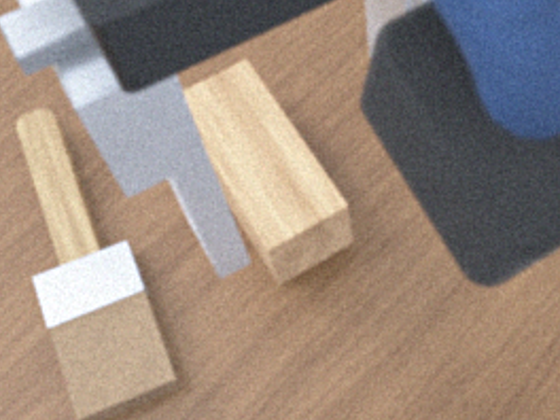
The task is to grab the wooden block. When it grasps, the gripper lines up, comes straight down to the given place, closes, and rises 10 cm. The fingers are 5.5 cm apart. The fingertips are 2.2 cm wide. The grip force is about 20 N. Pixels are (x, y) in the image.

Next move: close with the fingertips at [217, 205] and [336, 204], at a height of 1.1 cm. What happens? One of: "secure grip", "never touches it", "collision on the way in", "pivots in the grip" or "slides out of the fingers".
collision on the way in
